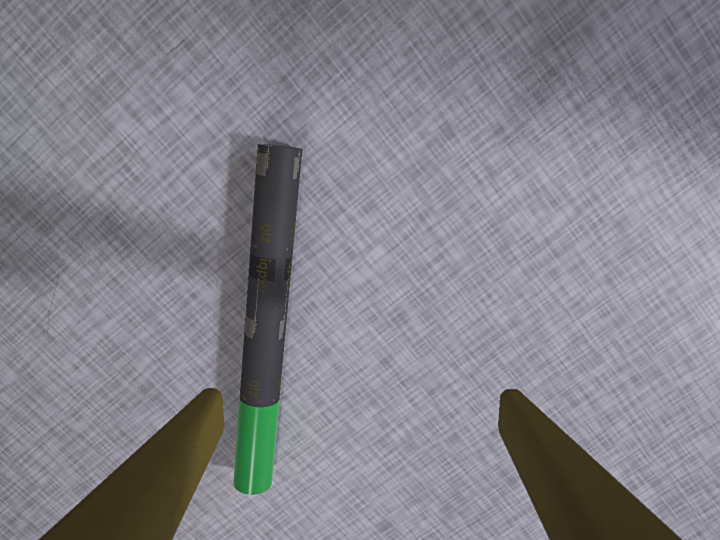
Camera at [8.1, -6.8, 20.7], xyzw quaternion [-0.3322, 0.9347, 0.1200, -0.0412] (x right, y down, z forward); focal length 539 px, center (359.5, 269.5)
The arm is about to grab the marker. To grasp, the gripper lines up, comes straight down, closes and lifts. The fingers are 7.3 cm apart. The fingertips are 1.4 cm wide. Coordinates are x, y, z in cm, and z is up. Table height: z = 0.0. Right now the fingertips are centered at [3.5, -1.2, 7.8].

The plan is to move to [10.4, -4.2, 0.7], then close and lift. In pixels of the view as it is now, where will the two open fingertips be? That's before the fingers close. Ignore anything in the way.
[165, 144] and [368, 144]

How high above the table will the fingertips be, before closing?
0.7 cm

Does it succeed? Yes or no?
Yes

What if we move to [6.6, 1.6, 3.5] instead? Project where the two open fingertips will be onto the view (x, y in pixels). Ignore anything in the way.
[134, 355] and [346, 355]

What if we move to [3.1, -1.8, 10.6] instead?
[223, 471] and [566, 472]
